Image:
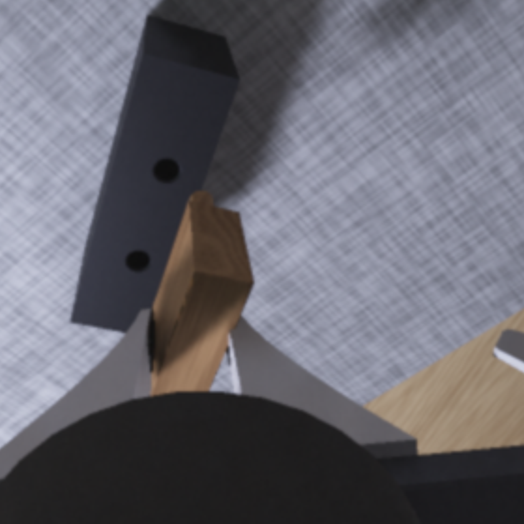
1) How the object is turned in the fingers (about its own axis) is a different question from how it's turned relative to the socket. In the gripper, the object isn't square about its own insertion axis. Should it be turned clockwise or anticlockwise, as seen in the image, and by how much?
anticlockwise, 20.7°

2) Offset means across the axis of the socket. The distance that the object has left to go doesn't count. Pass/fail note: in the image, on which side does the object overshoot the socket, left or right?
Right

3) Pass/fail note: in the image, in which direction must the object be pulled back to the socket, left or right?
Left

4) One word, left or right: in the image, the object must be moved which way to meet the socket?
left
